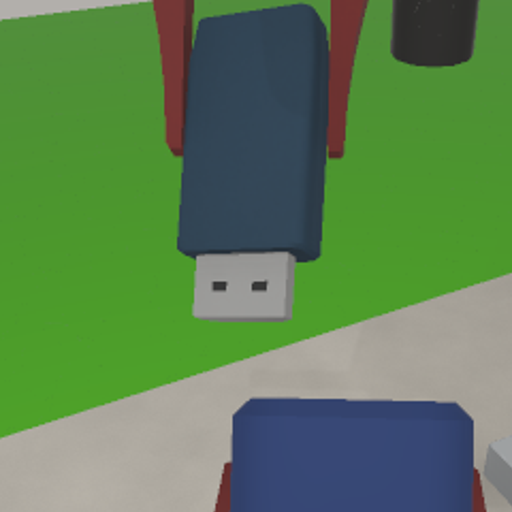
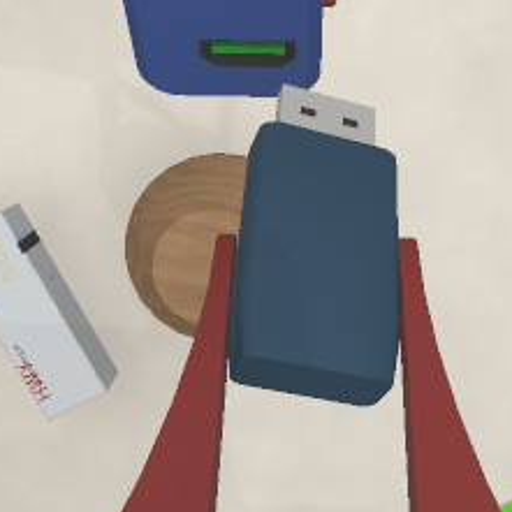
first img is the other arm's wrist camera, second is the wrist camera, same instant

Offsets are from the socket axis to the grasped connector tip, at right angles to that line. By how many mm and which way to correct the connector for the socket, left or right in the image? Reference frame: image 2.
11.9 mm left

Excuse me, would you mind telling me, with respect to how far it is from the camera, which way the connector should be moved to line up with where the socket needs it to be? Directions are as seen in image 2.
Farther from the camera

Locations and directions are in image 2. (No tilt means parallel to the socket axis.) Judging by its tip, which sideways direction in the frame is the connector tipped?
Right

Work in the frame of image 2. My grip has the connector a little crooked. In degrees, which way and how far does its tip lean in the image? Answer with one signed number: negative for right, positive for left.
-2°

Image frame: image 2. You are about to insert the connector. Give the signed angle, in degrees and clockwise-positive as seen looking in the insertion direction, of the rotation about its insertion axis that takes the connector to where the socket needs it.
-18°

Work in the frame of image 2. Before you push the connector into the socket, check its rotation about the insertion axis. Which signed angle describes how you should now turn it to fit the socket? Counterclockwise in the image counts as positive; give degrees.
+18°

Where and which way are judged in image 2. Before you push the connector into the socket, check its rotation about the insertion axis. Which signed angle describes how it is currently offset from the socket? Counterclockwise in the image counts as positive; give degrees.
-18°
